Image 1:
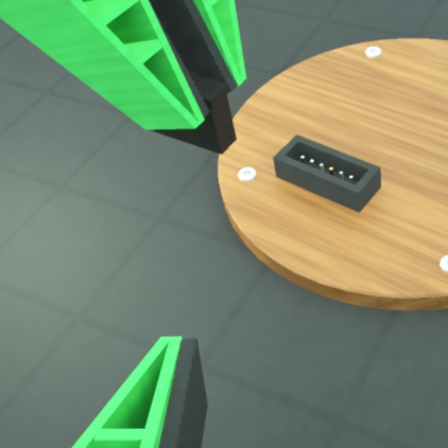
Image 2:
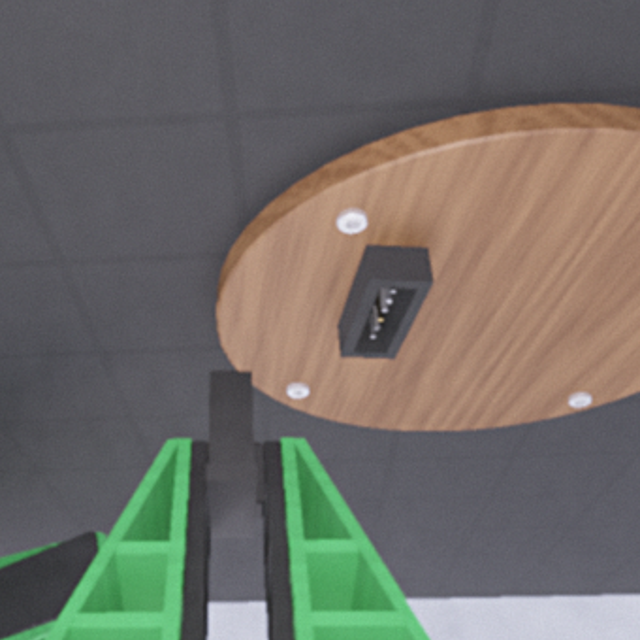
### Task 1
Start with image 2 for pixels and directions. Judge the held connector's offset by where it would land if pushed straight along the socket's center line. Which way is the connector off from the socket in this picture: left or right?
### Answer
left
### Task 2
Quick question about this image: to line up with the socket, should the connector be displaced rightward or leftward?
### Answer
It should be displaced rightward.
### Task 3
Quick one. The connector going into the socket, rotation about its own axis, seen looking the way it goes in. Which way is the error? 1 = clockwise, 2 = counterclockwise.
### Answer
2
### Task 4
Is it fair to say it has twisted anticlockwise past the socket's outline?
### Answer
Yes
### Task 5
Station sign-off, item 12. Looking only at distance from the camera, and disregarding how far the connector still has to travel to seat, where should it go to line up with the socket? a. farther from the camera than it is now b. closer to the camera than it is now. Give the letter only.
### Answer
a
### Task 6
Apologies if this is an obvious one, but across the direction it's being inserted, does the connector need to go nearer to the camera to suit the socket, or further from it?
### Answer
further
